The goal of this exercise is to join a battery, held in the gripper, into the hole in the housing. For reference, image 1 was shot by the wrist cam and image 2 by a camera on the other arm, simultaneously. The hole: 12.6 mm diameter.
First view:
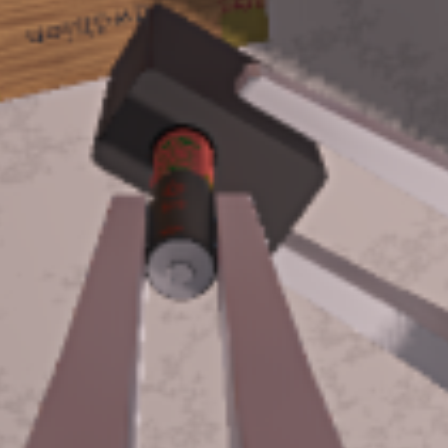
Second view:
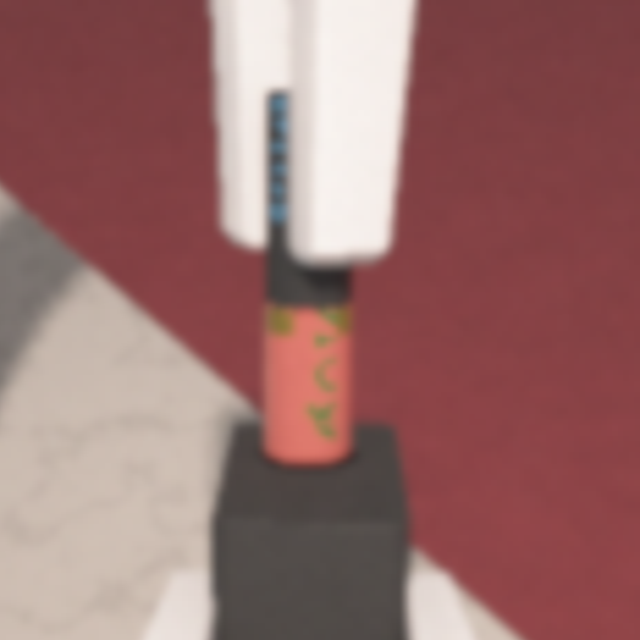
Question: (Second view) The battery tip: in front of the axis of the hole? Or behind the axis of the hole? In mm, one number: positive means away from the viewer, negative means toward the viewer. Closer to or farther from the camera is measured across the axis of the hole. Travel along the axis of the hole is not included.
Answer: -0.1
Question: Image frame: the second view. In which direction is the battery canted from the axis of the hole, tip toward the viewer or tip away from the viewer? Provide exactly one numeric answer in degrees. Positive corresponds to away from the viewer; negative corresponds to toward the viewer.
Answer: 0
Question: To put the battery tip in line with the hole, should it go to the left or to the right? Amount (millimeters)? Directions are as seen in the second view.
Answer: 0.1 mm left
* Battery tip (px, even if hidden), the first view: (183, 156)
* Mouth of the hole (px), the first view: (182, 156)
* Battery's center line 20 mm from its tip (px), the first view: (182, 201)
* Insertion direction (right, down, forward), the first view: [0.06, -0.32, 0.95]
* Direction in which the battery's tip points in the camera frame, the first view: [0.07, -0.32, 0.94]
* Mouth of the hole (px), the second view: (307, 453)
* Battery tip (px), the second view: (307, 452)
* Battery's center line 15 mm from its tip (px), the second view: (308, 334)
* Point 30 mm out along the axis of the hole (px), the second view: (309, 211)
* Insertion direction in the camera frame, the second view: [-0.01, 0.96, 0.28]
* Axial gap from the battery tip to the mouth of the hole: 0.2 mm
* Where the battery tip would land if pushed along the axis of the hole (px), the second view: (307, 453)
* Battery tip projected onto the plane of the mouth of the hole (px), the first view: (183, 156)
